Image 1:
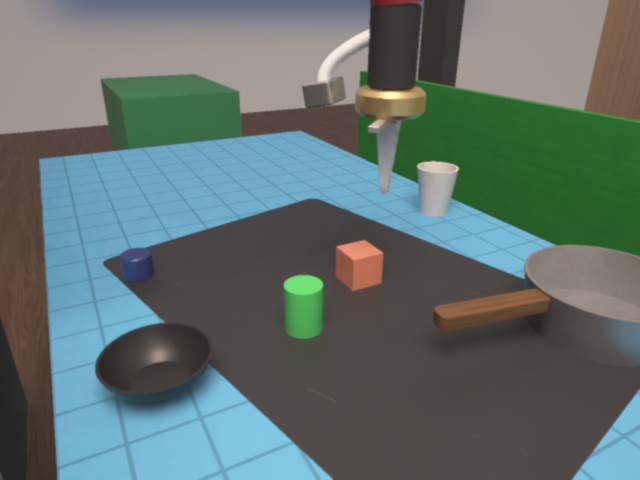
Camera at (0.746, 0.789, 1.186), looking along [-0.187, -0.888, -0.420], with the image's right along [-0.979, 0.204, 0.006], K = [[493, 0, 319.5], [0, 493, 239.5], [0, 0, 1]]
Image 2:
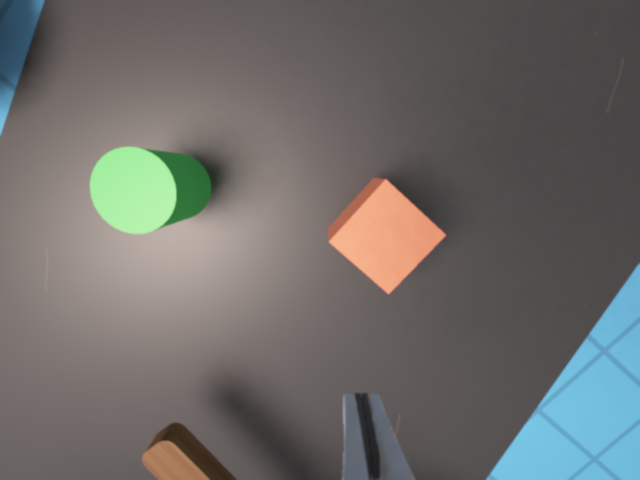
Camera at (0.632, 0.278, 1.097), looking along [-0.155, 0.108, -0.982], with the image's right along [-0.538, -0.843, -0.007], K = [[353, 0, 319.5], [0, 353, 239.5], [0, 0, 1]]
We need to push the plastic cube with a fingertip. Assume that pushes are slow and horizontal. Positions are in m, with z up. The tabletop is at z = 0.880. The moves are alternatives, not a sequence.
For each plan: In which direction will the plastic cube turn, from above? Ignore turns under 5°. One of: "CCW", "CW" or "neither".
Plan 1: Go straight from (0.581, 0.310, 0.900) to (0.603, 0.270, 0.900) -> CW
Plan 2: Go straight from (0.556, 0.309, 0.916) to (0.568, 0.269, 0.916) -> CCW
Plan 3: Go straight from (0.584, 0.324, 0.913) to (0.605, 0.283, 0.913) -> CW
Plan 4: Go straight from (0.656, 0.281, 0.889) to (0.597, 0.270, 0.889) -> neither
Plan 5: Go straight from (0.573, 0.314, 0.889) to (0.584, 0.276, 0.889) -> neither
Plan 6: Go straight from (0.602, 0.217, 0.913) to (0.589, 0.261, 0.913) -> neither
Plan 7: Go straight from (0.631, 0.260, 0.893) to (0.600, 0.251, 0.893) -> CW
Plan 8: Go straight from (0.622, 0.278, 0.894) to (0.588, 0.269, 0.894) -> neither
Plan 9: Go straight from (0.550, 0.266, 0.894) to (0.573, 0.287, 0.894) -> CW
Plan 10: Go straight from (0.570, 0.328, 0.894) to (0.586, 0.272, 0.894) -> neither
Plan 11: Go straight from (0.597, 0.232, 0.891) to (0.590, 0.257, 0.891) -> neither
